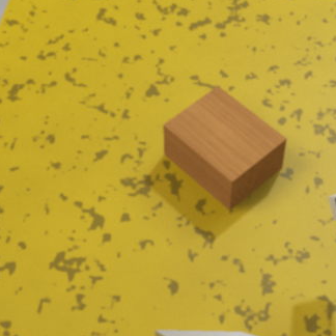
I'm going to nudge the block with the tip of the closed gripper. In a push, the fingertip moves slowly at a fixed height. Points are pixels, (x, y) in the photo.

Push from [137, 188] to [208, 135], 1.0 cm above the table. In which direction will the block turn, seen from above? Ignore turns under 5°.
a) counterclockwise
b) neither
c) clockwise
c
